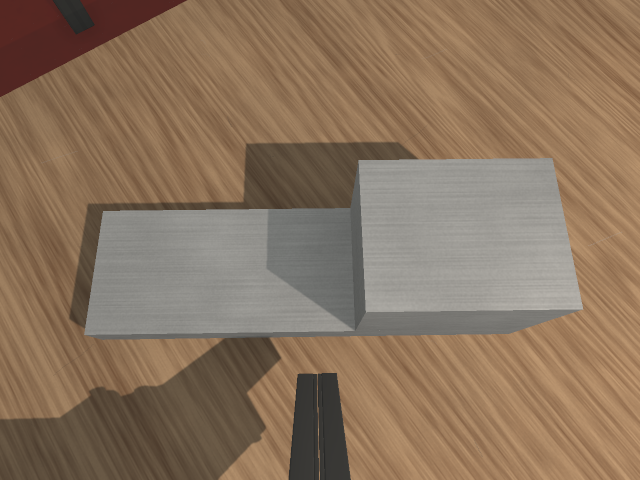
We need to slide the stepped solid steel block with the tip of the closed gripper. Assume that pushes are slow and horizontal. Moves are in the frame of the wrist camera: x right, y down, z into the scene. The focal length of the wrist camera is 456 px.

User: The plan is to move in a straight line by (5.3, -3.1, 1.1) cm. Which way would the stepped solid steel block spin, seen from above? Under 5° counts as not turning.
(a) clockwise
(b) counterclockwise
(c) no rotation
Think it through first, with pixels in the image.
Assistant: The push goes from (317, 383) to (467, 286).
In the image, it goes mostly right.
The center of mass is at (371, 262). Projected to the push's height, it's at (374, 256).
The push's line passes below the center of mass.
Pushing right, below the center of mass, turns it counterclockwise.
Answer: b

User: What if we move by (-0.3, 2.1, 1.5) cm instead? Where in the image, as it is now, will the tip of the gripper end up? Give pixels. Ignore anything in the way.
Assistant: (310, 427)

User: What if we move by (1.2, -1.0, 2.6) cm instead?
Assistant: (349, 337)

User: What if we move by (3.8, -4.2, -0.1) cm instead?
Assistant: (431, 256)
